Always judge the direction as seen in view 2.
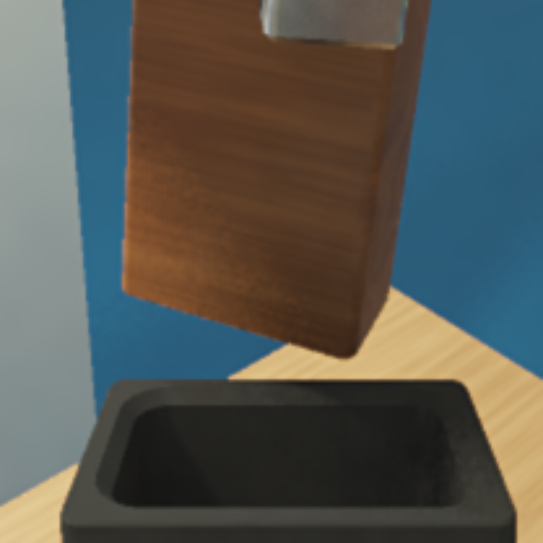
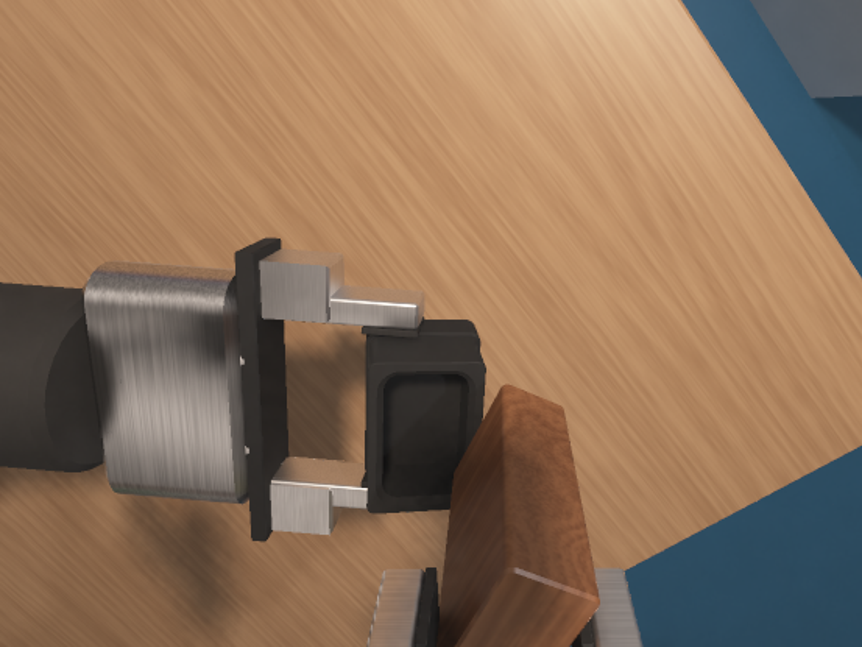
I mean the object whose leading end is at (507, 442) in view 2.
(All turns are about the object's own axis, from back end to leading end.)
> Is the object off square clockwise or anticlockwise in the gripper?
clockwise

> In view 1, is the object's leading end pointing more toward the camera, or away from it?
away
